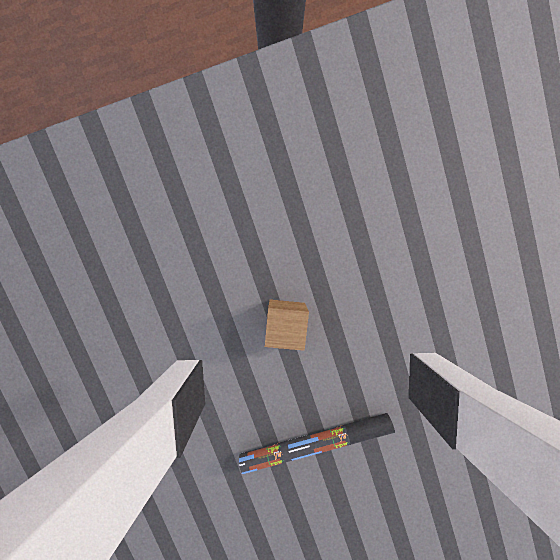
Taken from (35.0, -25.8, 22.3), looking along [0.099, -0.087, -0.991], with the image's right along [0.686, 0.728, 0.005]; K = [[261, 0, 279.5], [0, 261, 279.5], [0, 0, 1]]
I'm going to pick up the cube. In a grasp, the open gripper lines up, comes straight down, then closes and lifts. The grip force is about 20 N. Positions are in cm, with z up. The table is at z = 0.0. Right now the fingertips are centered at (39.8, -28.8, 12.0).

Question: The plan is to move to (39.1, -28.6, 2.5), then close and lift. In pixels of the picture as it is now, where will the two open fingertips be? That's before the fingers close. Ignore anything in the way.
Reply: (233, 310) and (344, 306)

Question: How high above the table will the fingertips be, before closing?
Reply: 2.5 cm

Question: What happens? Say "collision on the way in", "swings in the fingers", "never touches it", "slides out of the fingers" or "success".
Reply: success

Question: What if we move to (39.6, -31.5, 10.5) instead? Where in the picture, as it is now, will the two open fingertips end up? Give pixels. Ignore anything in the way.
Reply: (170, 399) and (347, 393)

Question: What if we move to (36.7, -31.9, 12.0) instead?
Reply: (98, 379) and (303, 373)

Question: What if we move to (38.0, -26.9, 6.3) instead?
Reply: (229, 294) and (367, 290)
